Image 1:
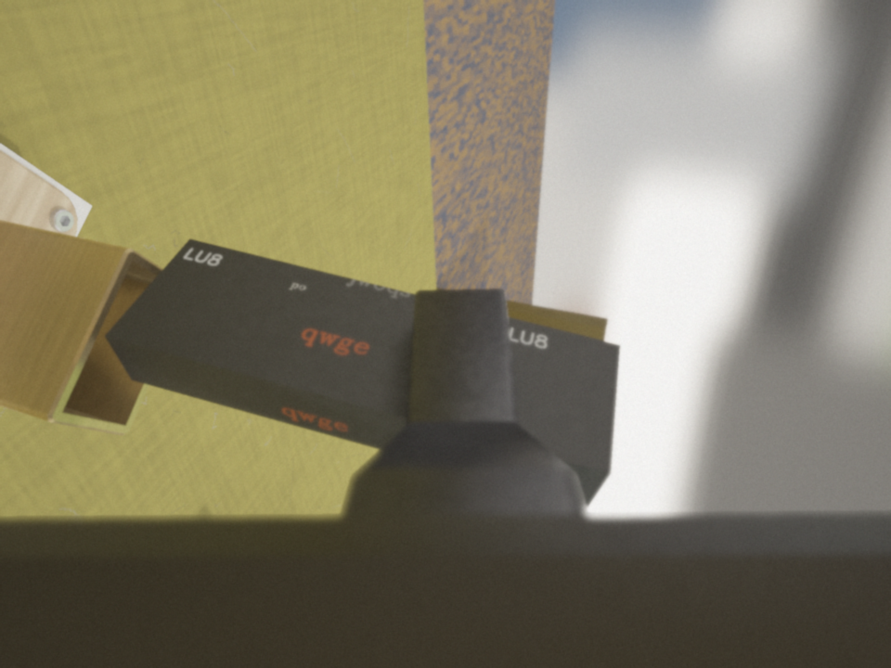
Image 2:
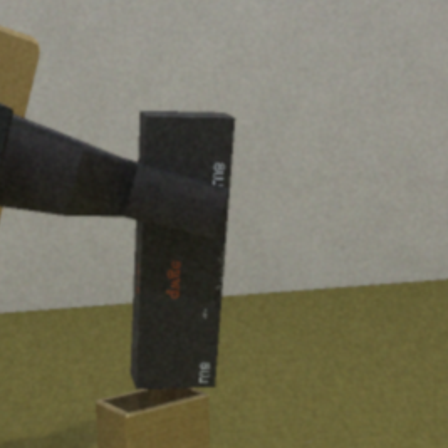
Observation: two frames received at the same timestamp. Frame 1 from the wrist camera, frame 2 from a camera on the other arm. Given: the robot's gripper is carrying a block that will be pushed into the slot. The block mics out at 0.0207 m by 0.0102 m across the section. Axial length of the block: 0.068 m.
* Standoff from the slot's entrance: 3 mm
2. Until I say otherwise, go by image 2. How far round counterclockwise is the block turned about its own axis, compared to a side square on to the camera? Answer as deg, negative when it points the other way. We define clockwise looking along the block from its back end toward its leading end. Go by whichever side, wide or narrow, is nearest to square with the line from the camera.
11.9
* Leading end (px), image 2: (172,380)
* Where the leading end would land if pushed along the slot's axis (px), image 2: (172,391)
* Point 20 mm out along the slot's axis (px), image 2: (149,321)
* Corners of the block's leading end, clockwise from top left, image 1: (189,238), (205,284), (131,380), (104,335)
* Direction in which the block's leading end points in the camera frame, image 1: [-0.96, -0.24, 0.11]
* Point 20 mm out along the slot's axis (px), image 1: (244,377)
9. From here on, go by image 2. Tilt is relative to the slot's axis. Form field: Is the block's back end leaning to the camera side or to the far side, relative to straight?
The back end leans 5.8° to the camera side.
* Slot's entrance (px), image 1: (129,346)
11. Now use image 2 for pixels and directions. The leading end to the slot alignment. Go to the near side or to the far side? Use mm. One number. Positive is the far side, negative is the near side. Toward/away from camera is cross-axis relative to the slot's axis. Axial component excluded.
-4
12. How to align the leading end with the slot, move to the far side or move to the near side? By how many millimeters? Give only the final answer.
4 mm to the near side
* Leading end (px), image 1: (161,307)
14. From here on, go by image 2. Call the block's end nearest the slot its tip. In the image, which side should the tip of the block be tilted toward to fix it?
Right
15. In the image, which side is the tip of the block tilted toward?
Left
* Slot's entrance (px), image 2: (152,397)
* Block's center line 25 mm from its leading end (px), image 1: (316,347)
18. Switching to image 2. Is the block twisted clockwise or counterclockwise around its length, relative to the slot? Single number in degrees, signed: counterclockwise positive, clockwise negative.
-24.8
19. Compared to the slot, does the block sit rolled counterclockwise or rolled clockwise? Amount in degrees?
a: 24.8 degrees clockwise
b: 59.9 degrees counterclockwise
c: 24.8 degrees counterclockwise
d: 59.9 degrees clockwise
a
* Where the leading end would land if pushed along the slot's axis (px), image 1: (145,303)
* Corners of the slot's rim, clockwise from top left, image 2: (101,400), (174,383), (202,394), (128,412)
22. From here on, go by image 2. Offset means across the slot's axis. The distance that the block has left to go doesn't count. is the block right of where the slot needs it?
yes
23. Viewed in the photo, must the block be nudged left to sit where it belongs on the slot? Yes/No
Yes
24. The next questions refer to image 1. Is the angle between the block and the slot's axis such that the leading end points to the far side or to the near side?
Near side
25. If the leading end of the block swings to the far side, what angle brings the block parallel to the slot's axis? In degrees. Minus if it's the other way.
7.3
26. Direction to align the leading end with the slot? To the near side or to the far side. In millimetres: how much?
0 mm
